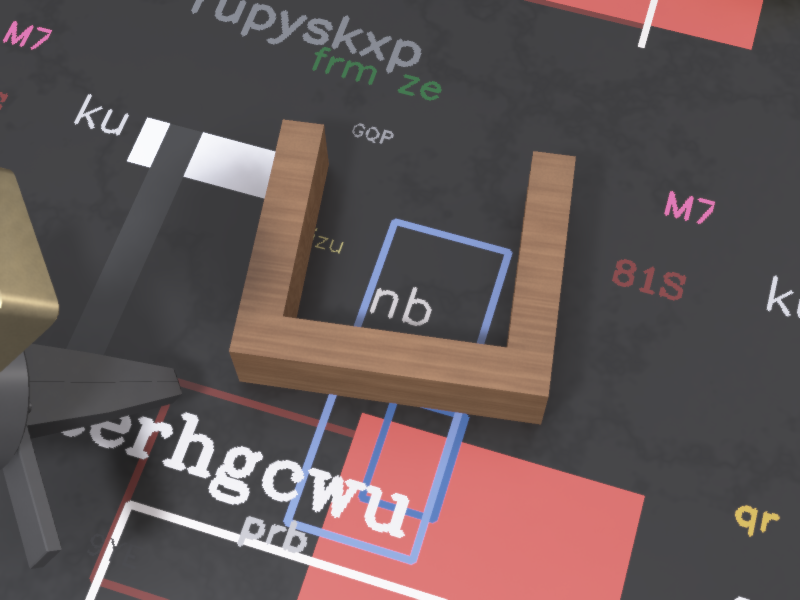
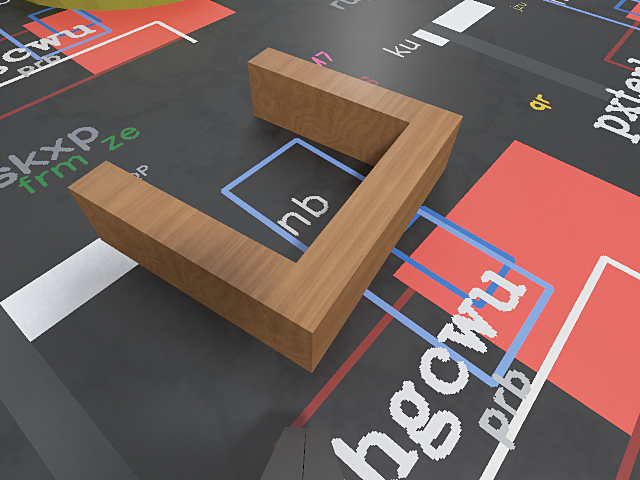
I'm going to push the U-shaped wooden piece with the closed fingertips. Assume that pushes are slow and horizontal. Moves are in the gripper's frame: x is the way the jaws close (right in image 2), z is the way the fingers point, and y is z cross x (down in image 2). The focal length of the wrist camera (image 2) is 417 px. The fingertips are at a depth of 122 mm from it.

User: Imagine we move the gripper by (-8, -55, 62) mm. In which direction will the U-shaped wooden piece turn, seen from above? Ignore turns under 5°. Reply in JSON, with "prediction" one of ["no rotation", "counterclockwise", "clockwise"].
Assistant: {"prediction": "no rotation"}

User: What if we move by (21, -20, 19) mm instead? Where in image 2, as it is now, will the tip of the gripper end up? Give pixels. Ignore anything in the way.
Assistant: (372, 348)

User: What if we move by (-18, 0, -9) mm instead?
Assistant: (239, 457)
